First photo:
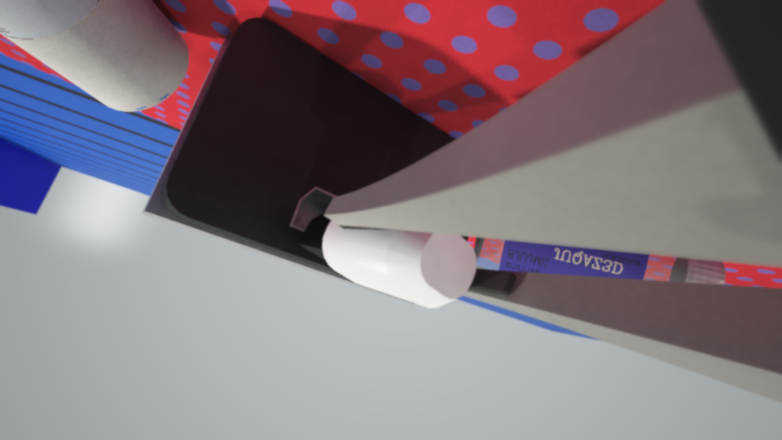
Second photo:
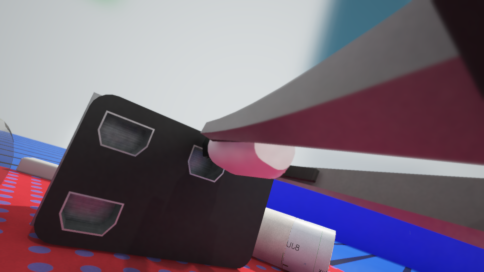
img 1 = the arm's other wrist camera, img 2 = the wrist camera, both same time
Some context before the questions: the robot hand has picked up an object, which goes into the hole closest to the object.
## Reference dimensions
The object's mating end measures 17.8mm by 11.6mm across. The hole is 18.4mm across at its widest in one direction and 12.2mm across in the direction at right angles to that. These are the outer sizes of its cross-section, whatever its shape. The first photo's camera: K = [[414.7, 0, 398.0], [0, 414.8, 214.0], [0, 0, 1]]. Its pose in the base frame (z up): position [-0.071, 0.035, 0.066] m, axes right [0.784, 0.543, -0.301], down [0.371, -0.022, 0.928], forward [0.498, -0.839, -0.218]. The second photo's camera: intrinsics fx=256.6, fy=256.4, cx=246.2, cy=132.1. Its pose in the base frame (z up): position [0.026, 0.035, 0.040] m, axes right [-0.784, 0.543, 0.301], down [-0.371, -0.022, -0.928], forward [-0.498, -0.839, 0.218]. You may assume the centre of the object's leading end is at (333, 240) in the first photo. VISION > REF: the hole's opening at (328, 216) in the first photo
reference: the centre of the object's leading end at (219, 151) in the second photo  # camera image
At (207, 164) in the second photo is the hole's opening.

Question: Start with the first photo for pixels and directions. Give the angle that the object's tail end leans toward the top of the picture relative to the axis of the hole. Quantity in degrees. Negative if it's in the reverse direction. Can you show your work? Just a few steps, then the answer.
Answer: Tip at (333, 240)
30 mm back along its center line: (401, 254)
If it were straight, that would be at (391, 244)
The difference has a component of 9.5 px toward the bottom of the picture
At about 4.67 px/mm, that's 9.5 / 4.67 = 2.0 mm
Its tail end leans asin(2.0 / 30) = 4° that way, so its tip points toward the top of the picture
Final answer: -4
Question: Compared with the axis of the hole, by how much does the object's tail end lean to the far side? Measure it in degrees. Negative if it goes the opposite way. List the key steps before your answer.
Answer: If it were straight, the object would be seen about 24° from end-on
It's seen about 30° from end-on
Its tail end leans 30 - 24 = 6° to the far side, so its tip points to the near side
Final answer: 6
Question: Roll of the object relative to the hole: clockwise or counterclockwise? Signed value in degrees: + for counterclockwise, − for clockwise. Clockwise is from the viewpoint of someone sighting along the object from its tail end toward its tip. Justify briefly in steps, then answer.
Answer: Across its tip, its midline runs from (323, 259) to (343, 222)
Matched to the hole, that would run from (325, 260) to (340, 220)
So it's rolled about 10° clockwise
Final answer: -10
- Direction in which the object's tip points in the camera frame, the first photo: [-0.61, -0.05, 0.79]
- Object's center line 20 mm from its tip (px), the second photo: (239, 150)
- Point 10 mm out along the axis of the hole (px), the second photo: (216, 166)
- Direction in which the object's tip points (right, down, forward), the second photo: [-0.47, 0.09, 0.88]
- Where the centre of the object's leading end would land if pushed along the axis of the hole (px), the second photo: (211, 150)
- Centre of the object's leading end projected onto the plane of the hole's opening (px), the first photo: (320, 239)
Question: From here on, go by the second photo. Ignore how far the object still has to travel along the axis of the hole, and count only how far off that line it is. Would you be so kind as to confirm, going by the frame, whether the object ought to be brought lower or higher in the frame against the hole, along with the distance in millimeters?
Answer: Lower, 7.0 mm
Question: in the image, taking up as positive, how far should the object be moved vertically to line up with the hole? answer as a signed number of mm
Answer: -7.0 mm
